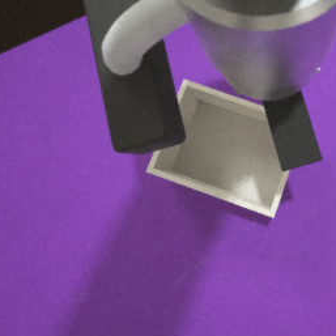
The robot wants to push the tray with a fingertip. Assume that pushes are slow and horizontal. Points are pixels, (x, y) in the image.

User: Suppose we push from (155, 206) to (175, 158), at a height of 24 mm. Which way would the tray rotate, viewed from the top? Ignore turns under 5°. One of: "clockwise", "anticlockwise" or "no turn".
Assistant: clockwise

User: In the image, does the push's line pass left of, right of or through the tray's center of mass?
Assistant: Left of it

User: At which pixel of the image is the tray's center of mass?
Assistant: (231, 149)
